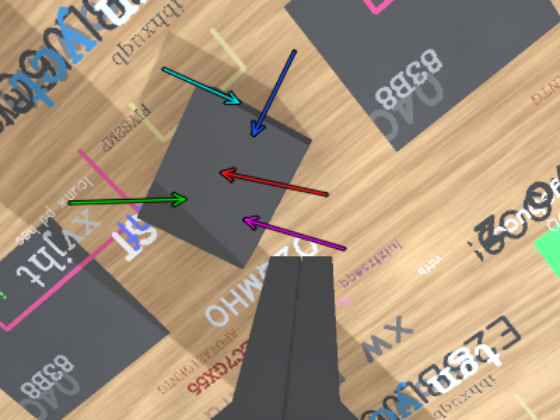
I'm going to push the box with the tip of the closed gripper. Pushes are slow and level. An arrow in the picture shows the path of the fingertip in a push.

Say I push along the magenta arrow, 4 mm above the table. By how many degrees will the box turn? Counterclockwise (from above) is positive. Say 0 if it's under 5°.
-21
